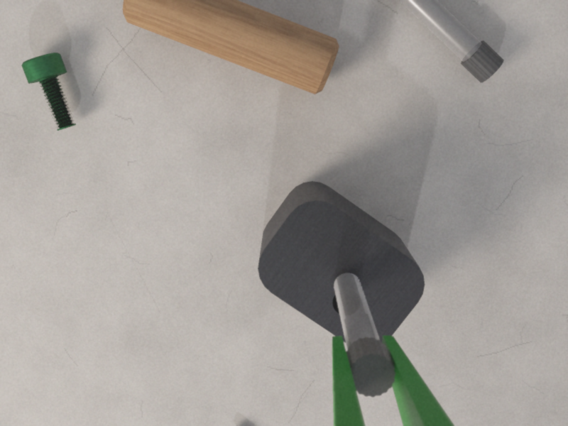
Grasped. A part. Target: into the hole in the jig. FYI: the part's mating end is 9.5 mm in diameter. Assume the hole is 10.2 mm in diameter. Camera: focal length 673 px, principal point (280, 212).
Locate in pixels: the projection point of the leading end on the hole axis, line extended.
(346, 304)

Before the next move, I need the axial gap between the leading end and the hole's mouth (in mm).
1.7 mm

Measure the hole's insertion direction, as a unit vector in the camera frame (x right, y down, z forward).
[0.01, -0.21, 0.98]

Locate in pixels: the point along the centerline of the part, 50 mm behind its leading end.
(362, 340)

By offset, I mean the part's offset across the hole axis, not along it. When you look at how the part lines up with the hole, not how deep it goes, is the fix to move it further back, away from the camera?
Yes

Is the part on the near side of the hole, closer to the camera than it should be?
Yes

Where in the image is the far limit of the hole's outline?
(349, 315)

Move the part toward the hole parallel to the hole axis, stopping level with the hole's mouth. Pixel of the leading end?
(346, 283)

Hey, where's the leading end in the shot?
(347, 284)

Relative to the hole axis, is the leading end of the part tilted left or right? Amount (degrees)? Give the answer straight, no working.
0 degrees

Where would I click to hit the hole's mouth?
(346, 302)
